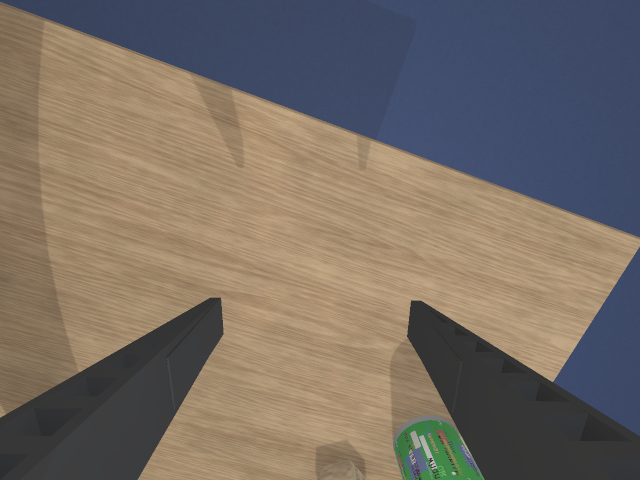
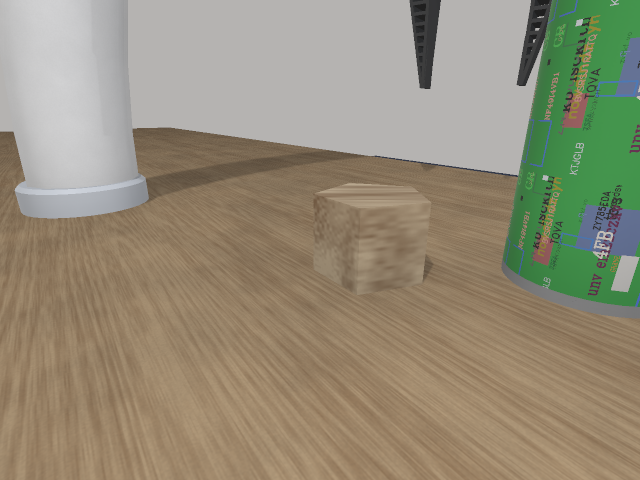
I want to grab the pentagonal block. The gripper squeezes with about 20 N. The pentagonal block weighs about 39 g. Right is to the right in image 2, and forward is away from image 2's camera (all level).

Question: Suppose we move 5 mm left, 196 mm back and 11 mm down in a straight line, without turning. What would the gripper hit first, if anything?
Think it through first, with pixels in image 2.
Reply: Path of the gripper's tip: (469, 87) to (626, 86)
Height above the table: 94 mm to 83 mm
Nothing is in the way.
Answer: Nothing
